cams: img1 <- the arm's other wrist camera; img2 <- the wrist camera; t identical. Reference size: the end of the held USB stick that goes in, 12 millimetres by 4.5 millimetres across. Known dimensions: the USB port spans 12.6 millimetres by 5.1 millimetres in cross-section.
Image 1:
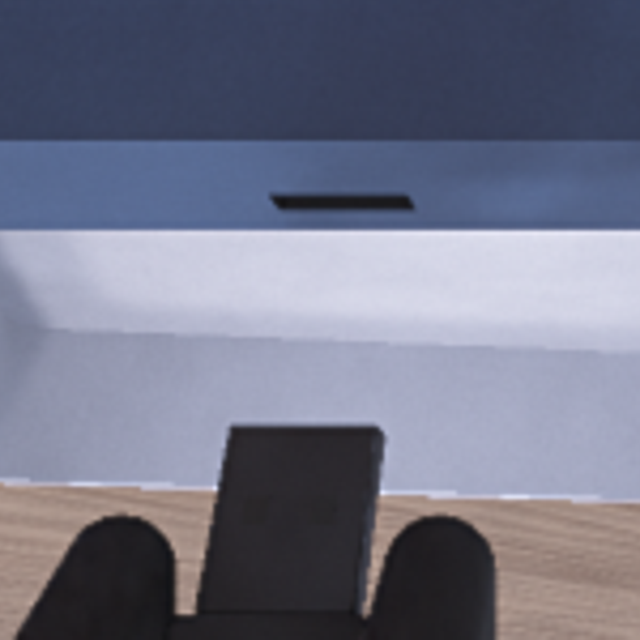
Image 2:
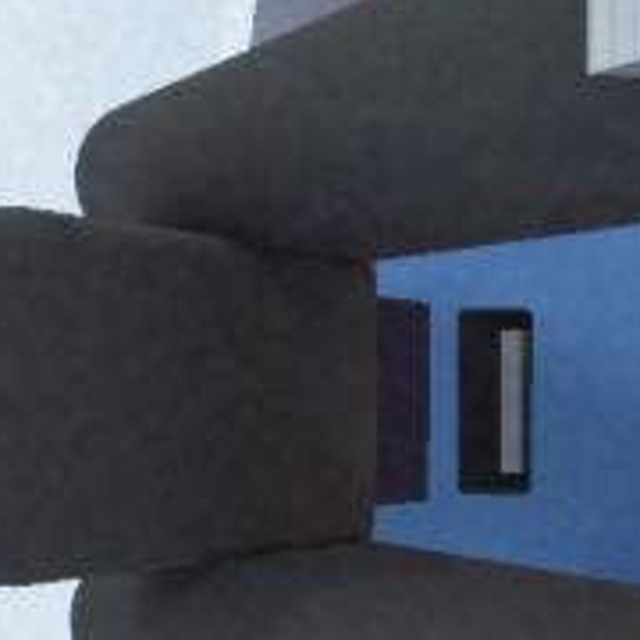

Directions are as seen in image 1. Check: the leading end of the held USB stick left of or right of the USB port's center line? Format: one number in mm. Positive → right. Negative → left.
0.1
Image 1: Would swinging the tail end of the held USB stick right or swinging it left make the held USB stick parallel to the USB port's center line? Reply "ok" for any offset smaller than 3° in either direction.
ok
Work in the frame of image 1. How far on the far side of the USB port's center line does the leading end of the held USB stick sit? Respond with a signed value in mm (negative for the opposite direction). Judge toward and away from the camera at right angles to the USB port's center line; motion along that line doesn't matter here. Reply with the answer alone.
0.2
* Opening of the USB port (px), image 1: (343, 203)
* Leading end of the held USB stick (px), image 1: (309, 428)
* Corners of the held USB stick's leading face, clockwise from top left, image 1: (228, 423), (378, 423), (387, 433), (242, 433)
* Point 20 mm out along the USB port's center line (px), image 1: (300, 471)
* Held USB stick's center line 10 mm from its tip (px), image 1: (284, 584)
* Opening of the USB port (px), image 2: (494, 401)
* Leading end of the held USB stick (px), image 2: (395, 401)
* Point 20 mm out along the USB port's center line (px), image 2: (379, 399)
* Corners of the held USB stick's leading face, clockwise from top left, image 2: (360, 302), (431, 301), (430, 502), (358, 499)
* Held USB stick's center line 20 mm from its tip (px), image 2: (249, 399)
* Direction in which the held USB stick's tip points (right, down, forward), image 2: [0.58, 0.02, 0.81]
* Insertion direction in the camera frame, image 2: [0.58, 0.02, 0.81]
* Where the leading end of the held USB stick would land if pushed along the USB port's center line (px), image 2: (491, 402)
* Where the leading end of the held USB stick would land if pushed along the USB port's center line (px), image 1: (344, 203)
